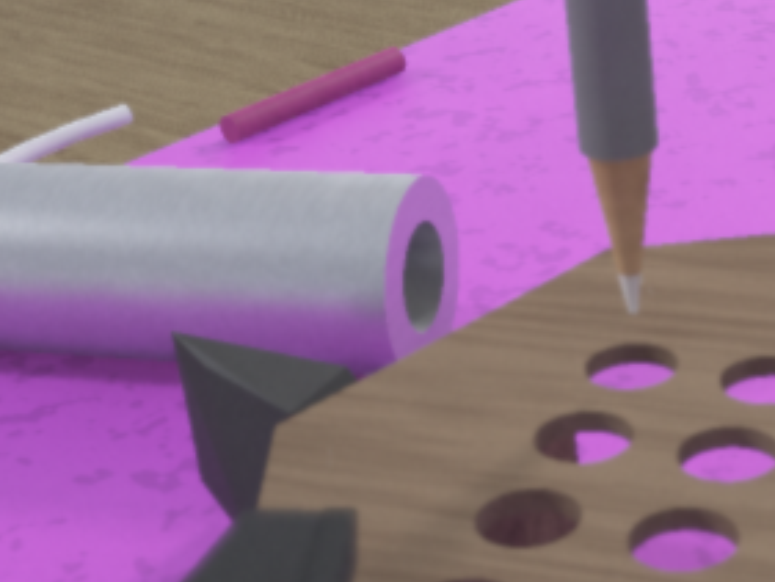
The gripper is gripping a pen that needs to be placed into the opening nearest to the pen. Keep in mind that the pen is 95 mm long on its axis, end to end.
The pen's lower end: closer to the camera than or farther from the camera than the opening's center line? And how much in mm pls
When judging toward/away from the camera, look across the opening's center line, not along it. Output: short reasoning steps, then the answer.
Lower end at [633, 311], opening at [631, 365]
Gap along the axis ≈ 6.1 mm
Pushed straight in, it lands at [637, 361]
Its miss has a component of 3.2 px farther from the camera
Scale that way ≈ 4.29 px/mm
Offset = 3.2 / 4.29 = 0.7 mm
Final answer: farther, 0.7 mm

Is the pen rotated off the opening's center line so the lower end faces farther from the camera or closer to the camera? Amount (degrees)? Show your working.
If it were straight, the pen would be seen about 64° from end-on
It's seen about 63° from end-on
Its rear end leans 64 - 63 = 1° closer to the camera, so its lower end points farther from the camera
Final answer: farther, 1°

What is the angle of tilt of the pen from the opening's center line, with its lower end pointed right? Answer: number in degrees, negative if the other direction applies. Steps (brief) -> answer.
Lower end at [633, 311]
30 mm back along its center line: [610, 51]
If it were straight, that would be at [611, 51]
The difference has a component of 1.0 px left
At about 9.73 px/mm, that's 1.0 / 9.73 = 0.1 mm
Its rear end leans asin(0.1 / 30) = 0° that way
Final answer: 0

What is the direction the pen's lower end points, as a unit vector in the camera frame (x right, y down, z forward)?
[0.10, 0.92, 0.38]

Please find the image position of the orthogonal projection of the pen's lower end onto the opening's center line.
[626, 315]
